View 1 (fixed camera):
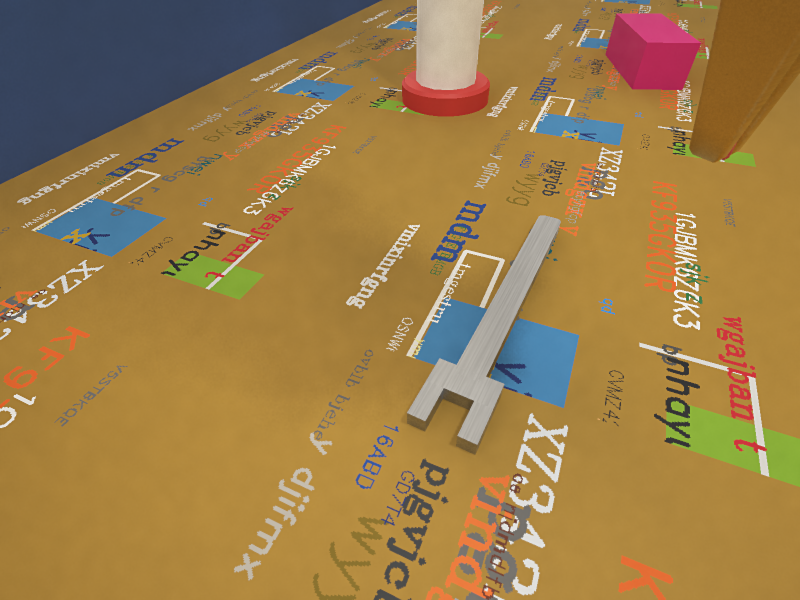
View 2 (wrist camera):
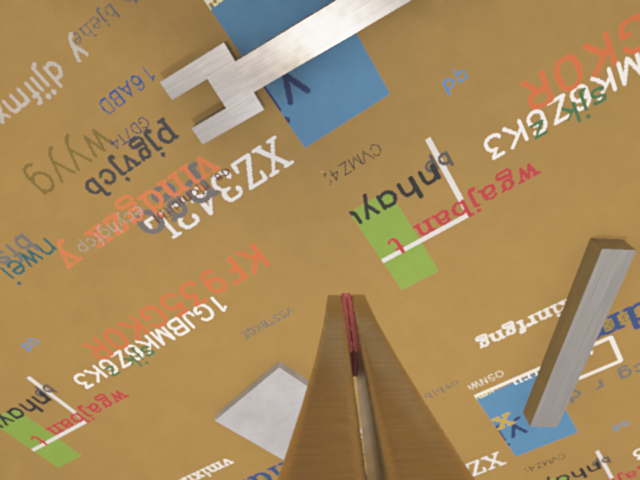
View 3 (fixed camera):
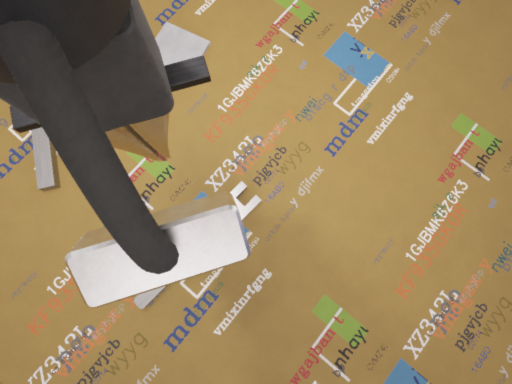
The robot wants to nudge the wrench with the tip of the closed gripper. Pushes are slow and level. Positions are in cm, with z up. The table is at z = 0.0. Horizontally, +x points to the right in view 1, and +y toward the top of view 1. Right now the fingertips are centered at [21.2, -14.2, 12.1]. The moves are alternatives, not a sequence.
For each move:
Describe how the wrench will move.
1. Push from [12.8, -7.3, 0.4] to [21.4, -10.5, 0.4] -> It slides, and turns counterclockwise by about 30° (seen from above).
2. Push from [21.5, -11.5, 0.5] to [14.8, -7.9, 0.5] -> It slides, and turns clockwise by about 25° (seen from above).
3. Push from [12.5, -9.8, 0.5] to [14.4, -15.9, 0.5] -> It slides, and turns counterclockwise by about 10° (seen from above).
